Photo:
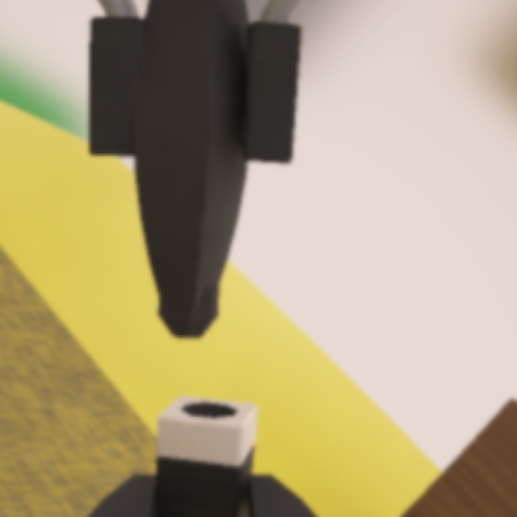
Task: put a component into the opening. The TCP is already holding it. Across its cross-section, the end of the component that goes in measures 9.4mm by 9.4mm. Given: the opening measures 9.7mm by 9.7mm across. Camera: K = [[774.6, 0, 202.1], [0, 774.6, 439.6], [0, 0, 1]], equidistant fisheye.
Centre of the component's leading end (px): (187, 336)
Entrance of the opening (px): (209, 410)
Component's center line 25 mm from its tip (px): (193, 187)
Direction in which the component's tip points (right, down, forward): [-0.05, 0.95, 0.32]
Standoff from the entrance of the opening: 12.9 mm
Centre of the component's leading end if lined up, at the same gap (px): (213, 336)
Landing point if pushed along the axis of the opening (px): (184, 410)
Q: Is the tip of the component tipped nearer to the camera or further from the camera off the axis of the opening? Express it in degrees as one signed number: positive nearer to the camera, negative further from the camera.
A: 0
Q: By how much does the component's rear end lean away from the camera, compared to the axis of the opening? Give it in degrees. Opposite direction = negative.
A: 0
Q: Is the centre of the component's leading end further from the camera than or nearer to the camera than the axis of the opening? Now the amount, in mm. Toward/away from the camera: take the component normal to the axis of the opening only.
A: 0.8 mm nearer
